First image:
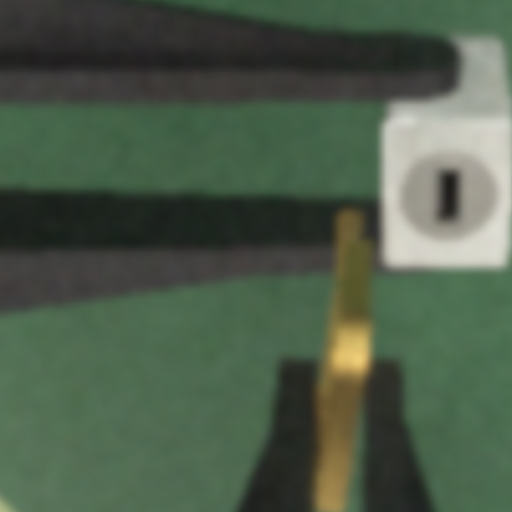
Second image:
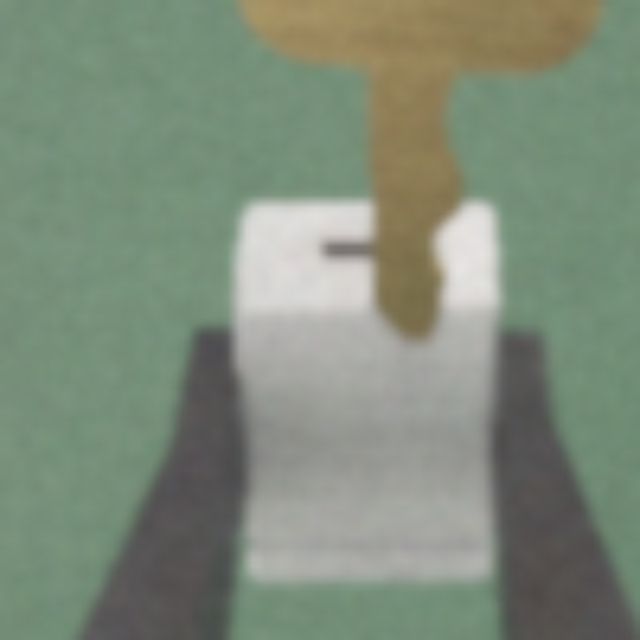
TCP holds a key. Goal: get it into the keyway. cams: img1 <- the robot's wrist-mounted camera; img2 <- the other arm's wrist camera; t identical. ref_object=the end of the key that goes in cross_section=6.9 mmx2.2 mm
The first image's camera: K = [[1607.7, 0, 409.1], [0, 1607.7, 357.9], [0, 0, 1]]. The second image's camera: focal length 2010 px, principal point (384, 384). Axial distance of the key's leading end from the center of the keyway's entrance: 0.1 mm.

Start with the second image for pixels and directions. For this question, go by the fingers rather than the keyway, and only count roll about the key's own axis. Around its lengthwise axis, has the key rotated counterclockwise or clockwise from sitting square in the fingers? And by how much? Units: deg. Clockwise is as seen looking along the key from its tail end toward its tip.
Clockwise, 7 degrees
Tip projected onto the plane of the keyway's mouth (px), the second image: (418, 336)
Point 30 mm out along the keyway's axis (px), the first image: (457, 317)
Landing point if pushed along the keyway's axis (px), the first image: (348, 223)
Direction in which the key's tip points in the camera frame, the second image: [0.01, 0.82, 0.57]
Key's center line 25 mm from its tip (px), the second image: (419, 32)
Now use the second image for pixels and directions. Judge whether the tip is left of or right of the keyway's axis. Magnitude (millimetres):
Right, 3.9 mm
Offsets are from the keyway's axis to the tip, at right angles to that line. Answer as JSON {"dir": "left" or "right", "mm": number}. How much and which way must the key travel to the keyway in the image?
{"dir": "left", "mm": 3.9}
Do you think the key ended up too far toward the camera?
Yes
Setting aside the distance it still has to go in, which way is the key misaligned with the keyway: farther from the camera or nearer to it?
Nearer
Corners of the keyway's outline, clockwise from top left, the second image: (321, 241), (414, 241), (414, 259), (320, 259)
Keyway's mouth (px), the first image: (448, 196)
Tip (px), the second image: (418, 334)
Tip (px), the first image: (348, 224)
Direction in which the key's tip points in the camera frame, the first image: [-0.01, -0.53, 0.84]
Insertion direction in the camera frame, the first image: [-0.01, -0.53, 0.84]
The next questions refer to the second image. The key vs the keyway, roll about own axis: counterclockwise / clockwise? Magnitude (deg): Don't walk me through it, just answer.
Clockwise, 7 degrees
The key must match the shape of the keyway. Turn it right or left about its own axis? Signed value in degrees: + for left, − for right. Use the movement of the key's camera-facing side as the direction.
-7
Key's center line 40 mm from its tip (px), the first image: (341, 397)
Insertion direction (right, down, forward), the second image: [0.01, 0.82, 0.57]
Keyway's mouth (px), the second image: (367, 250)
